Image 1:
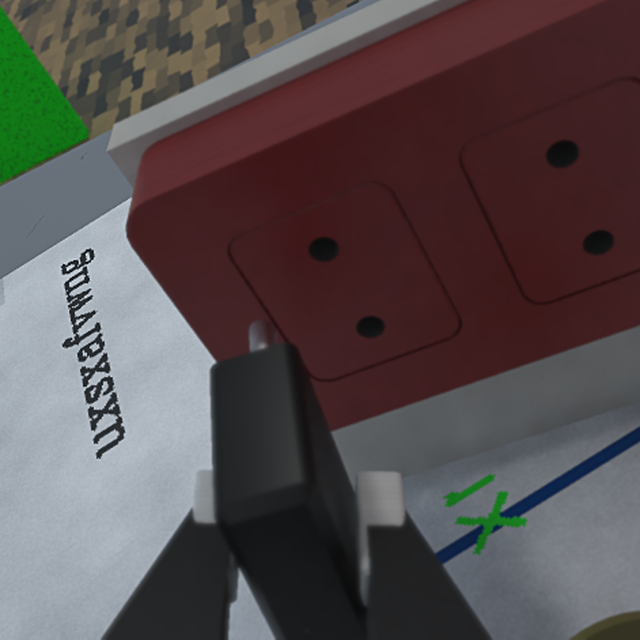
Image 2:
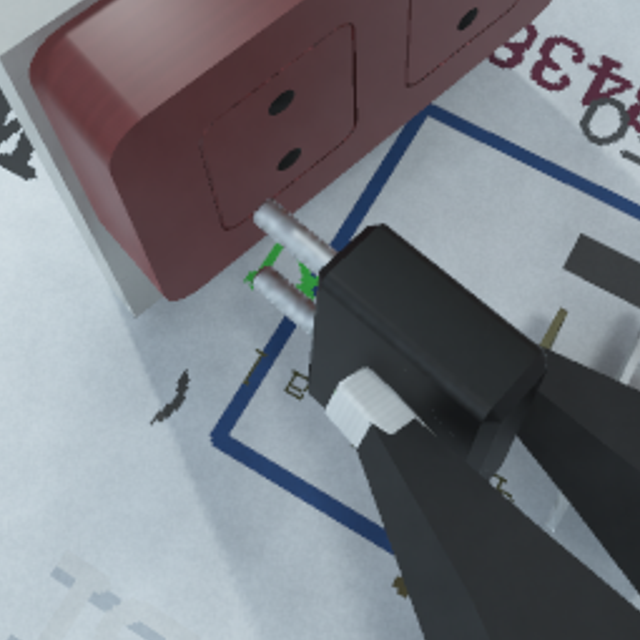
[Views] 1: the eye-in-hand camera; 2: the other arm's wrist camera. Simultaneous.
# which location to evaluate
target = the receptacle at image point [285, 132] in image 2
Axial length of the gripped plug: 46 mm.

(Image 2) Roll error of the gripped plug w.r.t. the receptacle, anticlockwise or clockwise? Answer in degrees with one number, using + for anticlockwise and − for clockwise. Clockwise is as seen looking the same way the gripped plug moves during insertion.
-10

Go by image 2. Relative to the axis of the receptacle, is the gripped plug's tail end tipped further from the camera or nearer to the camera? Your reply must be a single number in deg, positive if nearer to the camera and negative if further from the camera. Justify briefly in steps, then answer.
Tip at (260, 243)
30 mm back along its center line: (411, 370)
If it were straight, that would be at (395, 389)
The difference has a component of 0.2 px nearer to the camera
At about 1.36 px/mm, that's 0.2 / 1.36 = 0.1 mm
Its tail end leans asin(0.1 / 30) = 0° that way
=> 0

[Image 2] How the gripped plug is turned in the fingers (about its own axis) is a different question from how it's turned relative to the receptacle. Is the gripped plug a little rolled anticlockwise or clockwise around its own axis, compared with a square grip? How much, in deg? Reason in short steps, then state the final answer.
Across its tip, its midline runs from (251, 251) to (270, 234)
Square in the fingers, that would run from (251, 249) to (270, 237)
So it's rolled about 17° anticlockwise
=> 17 degrees anticlockwise

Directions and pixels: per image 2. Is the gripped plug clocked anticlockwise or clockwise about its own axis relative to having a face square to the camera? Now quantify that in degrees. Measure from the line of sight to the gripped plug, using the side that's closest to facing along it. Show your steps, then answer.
Across its tip, its midline runs from (251, 251) to (270, 234)
Square to the camera, that would run from (251, 253) to (269, 232)
So it's rolled about 24° clockwise
=> 24 degrees clockwise

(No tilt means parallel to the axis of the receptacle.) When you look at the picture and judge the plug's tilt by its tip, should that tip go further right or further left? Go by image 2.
The tip should go further right.
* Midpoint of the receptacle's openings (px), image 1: (347, 289)
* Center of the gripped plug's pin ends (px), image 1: (279, 371)
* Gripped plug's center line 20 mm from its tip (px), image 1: (290, 456)
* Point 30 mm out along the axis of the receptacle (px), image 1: (357, 419)
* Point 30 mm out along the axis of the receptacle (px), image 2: (416, 265)
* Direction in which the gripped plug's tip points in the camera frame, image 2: [-0.74, -0.56, 0.37]
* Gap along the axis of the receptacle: 10.8 mm
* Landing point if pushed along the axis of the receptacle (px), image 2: (216, 195)
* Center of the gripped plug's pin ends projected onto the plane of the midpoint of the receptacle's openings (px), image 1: (280, 328)

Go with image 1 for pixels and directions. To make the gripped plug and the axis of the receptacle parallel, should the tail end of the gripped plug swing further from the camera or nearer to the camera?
Further

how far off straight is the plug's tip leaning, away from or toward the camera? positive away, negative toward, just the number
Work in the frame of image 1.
+4°

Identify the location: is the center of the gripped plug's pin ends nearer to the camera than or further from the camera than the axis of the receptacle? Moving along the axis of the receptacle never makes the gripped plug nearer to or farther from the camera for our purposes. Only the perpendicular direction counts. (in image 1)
Further
